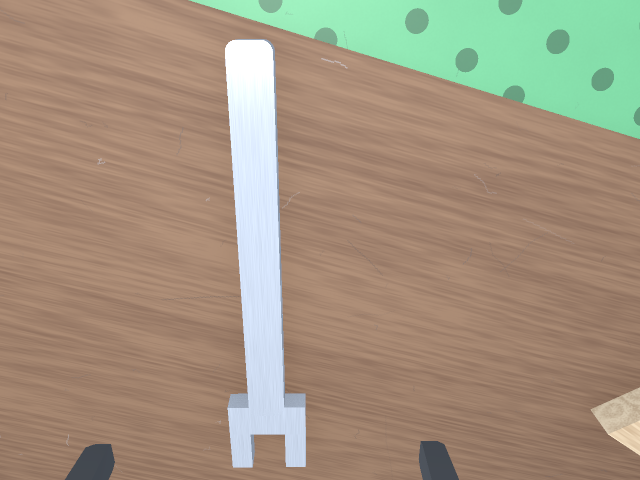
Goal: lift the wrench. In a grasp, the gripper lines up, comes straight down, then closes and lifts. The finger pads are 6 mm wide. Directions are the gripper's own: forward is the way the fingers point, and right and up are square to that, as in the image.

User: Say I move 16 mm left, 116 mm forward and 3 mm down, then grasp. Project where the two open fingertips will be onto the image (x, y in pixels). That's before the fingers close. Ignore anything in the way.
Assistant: [177, 241] and [328, 241]

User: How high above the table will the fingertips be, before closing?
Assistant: 17 mm

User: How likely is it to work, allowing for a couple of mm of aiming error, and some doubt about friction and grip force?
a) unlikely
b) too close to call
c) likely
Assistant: a

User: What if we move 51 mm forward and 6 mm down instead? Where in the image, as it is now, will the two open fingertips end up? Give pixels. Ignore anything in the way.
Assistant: [177, 336] and [385, 334]

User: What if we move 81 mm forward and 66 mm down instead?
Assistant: [212, 415] and [368, 413]

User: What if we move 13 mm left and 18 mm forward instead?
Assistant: [86, 395] and [353, 393]

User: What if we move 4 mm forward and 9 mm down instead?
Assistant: [127, 469] and [415, 466]

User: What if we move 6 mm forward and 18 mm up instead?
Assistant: [107, 364] and [421, 361]

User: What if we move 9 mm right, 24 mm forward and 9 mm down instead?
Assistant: [187, 405] and [433, 403]
